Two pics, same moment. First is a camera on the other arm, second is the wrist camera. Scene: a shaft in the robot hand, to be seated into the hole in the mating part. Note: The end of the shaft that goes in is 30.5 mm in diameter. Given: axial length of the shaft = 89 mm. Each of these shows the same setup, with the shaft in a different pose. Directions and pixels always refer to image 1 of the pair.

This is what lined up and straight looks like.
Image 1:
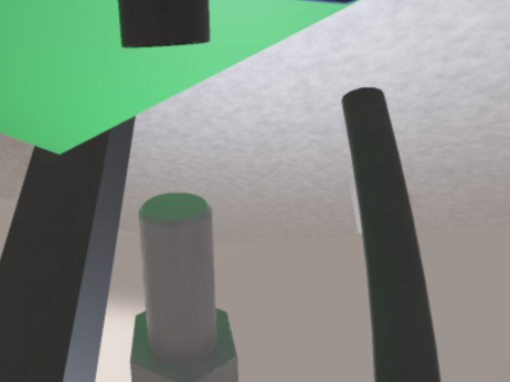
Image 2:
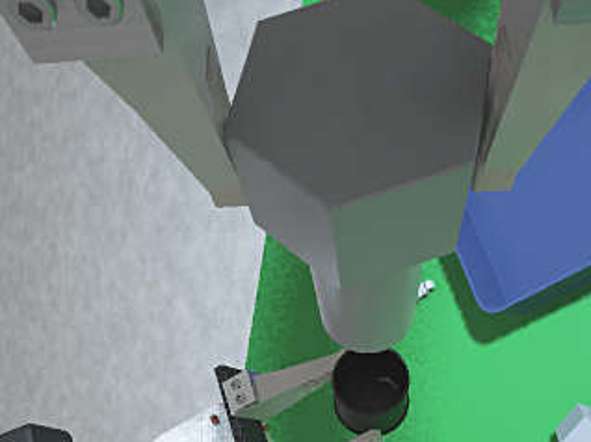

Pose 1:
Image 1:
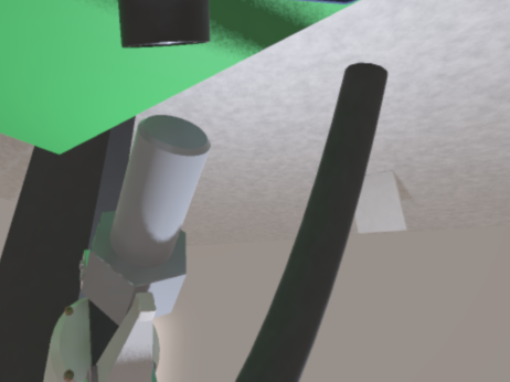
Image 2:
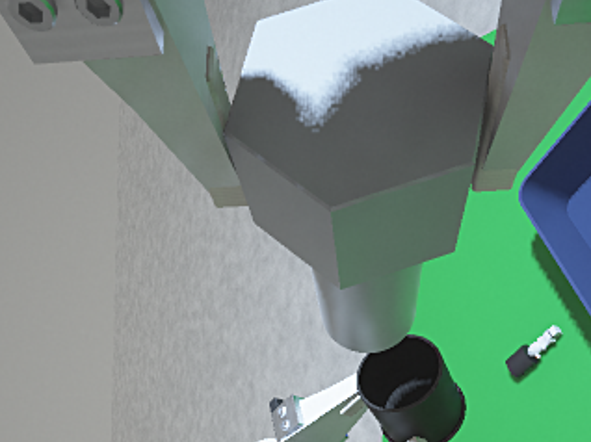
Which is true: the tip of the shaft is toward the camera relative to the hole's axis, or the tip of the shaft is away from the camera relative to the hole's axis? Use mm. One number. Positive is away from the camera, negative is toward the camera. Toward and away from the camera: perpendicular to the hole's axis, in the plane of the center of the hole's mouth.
1

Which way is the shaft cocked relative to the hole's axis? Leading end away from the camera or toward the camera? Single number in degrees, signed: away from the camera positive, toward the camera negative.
-15
